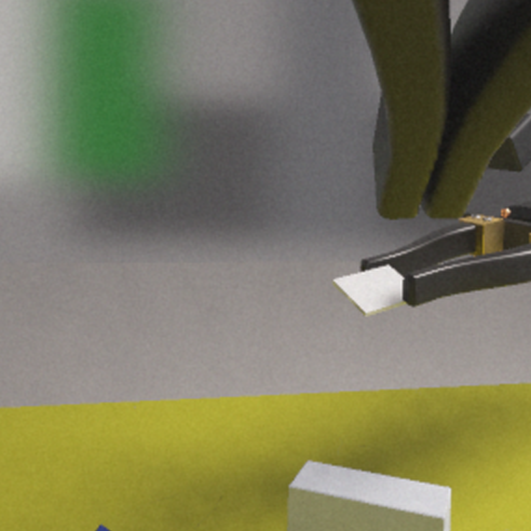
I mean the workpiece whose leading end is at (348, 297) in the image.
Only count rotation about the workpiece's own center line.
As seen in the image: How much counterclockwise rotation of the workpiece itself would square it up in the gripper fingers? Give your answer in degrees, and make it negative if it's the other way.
+20

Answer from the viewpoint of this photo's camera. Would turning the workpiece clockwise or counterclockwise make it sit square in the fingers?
Counterclockwise

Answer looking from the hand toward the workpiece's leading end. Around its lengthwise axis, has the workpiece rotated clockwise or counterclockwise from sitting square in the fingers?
Counterclockwise
